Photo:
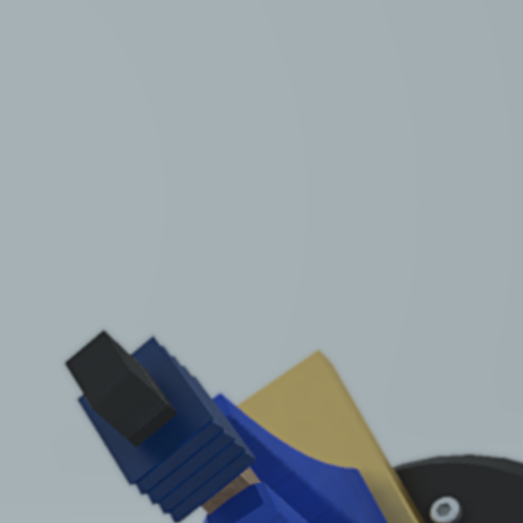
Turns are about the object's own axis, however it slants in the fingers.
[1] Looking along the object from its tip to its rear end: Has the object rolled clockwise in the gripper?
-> No
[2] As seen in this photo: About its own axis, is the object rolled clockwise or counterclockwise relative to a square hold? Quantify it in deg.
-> 8° counterclockwise
